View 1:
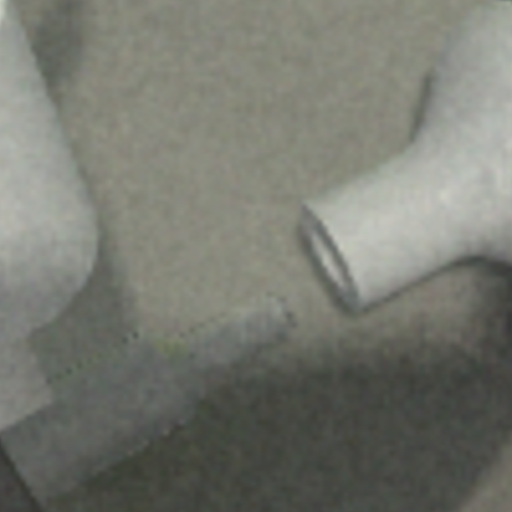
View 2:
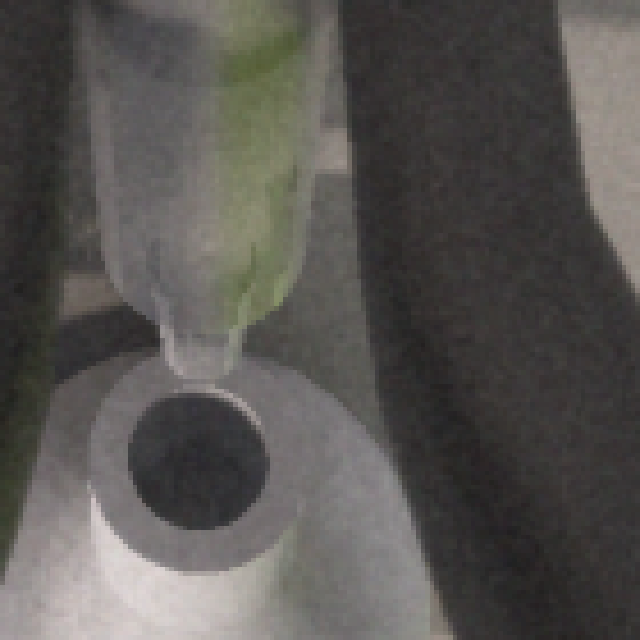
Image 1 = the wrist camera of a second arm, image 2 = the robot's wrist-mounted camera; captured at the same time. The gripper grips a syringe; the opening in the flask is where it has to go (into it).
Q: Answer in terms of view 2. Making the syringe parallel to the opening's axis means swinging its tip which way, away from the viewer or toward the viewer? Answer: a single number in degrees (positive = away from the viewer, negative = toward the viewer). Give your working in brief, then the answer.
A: If it were straight, the syringe would be seen about 21° from end-on
It's seen about 22° from end-on
Its back end leans 22 - 21 = 1° away from the viewer, so its tip points toward the viewer
Final answer: +1
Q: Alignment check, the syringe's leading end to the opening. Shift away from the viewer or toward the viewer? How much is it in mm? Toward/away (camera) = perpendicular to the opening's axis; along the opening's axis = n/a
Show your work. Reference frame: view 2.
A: View 2: tip at [202, 342], opening at [198, 456]
View 1: tip at [285, 308], opening at [329, 258]
Let g be the gap along the axis, d the offset away from view 2's camera, and s the offset to the right in view 2
s ≈ -0.2 mm
In view 2 it looks 6.0 mm out along the axis: 0.31 g + 0.95 d = 6.0
In view 1 it looks 6.7 mm out along the axis: 0.98 g + 0.16 d + 0.11 s = 6.7
Solving: g = 6.2 mm, d = 4.3 mm
Final answer: 4.3 mm toward
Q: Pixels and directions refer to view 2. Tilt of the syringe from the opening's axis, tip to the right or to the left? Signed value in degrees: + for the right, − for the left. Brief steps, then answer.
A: Tip at [202, 342]
30 mm back along its center line: [205, 77]
If it were straight, that would be at [218, 84]
The difference has a component of 13.9 px to the left
At about 22.33 px/mm, that's 13.9 / 22.33 = 0.6 mm
Its back end leans asin(0.6 / 30) = 1° that way, so its tip points to the right
Final answer: +1
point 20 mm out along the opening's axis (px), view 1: [159, 346]
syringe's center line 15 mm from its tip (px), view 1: [159, 378]
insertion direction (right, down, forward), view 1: [0.82, -0.47, 0.32]
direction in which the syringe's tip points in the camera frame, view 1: [0.81, -0.49, 0.32]
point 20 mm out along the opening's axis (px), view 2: [207, 321]
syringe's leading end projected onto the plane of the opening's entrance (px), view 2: [200, 382]
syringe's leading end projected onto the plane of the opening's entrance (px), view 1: [335, 282]
